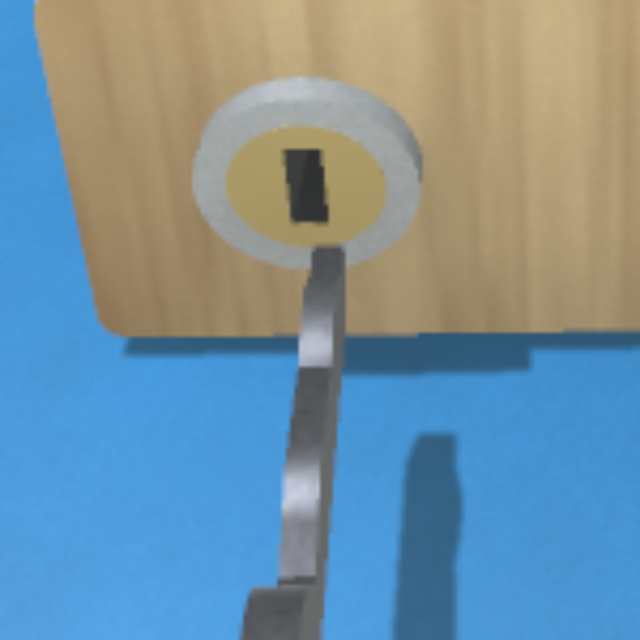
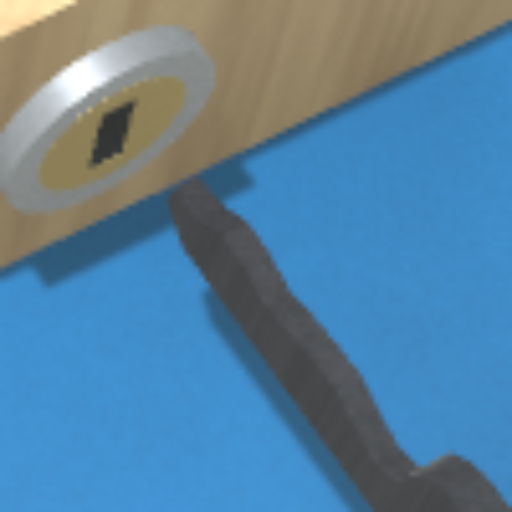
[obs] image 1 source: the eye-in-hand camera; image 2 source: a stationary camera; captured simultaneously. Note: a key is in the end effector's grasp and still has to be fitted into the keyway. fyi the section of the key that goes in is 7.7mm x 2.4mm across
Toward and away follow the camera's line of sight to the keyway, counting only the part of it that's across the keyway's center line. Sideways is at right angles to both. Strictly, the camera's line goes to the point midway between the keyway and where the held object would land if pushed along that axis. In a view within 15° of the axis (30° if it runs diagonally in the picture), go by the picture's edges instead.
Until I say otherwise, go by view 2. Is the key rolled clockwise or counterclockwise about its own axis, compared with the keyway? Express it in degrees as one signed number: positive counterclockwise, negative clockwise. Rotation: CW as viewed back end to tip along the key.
0
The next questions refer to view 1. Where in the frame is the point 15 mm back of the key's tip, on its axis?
(314, 418)
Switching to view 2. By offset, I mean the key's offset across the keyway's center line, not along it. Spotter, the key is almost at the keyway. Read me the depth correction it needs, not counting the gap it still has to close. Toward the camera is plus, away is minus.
+2 mm
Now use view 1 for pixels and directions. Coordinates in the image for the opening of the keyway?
(306, 187)
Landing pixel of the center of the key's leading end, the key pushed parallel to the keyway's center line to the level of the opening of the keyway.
(339, 197)
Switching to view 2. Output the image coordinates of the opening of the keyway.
(111, 134)
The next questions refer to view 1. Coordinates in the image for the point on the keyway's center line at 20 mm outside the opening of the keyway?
(266, 380)
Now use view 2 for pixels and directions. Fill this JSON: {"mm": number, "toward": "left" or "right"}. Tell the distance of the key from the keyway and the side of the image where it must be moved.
{"mm": 2, "toward": "left"}
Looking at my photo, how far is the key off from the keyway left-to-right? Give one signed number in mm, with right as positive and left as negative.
+2 mm
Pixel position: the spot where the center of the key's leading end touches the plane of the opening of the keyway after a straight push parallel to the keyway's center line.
(138, 127)
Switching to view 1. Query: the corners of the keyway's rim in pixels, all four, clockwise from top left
(282, 149), (321, 149), (329, 224), (292, 224)
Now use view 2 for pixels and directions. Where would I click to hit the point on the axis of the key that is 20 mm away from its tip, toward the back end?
(325, 385)
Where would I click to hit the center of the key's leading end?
(182, 188)
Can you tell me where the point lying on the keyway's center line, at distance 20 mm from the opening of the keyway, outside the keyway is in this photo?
(247, 325)
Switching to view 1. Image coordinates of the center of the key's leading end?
(329, 254)
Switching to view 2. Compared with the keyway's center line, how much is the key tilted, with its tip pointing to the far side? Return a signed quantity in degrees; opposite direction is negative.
-6
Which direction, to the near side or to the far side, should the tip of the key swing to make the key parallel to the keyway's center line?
Far side
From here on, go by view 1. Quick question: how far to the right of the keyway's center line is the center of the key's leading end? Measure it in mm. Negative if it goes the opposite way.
3
